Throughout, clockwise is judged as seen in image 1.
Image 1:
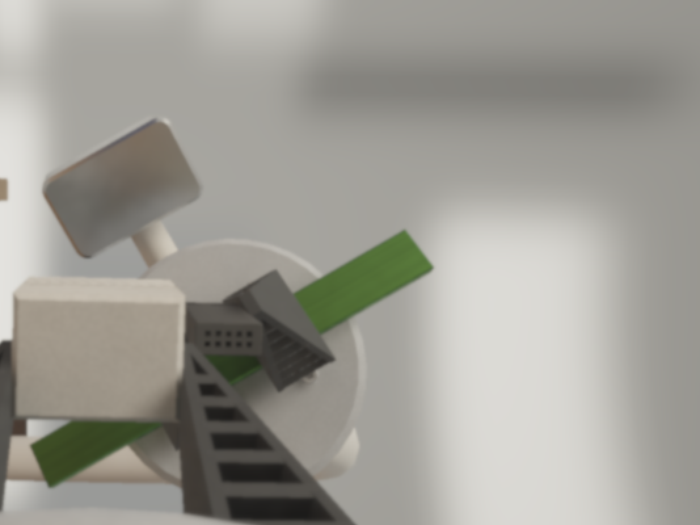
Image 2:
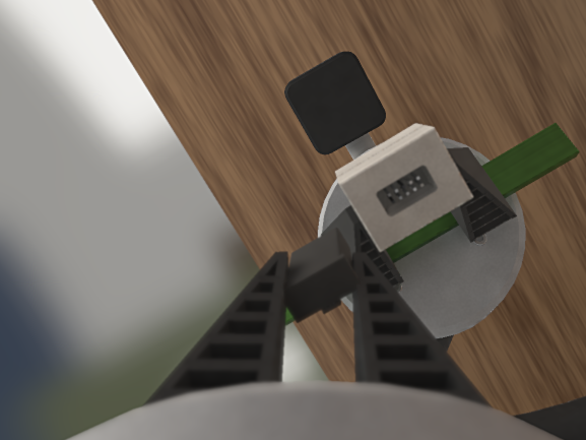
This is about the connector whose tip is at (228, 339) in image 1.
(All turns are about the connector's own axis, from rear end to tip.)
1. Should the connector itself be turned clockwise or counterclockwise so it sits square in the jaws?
Counterclockwise

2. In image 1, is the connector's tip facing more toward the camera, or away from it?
Toward

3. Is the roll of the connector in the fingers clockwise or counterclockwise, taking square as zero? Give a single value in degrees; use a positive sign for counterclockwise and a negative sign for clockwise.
-31
